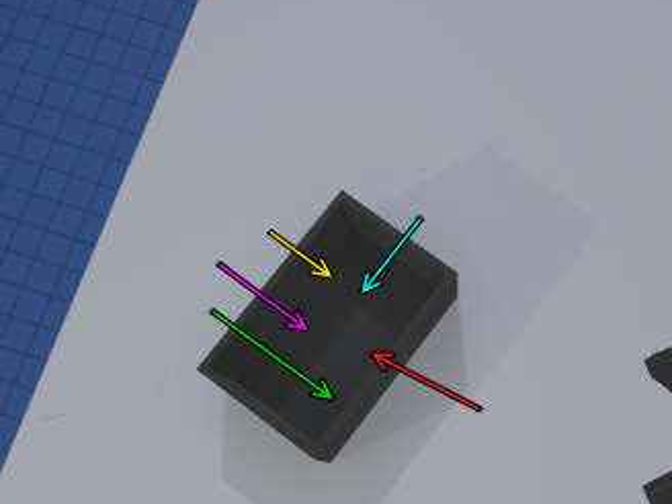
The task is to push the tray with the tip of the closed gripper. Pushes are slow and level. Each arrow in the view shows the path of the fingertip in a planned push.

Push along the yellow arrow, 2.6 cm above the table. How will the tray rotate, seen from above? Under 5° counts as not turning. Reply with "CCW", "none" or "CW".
CW

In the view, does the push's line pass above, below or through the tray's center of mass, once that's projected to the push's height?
Above it

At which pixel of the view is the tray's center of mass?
[337, 332]

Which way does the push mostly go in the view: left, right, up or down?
right

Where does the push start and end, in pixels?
From [270, 232] to [329, 275]
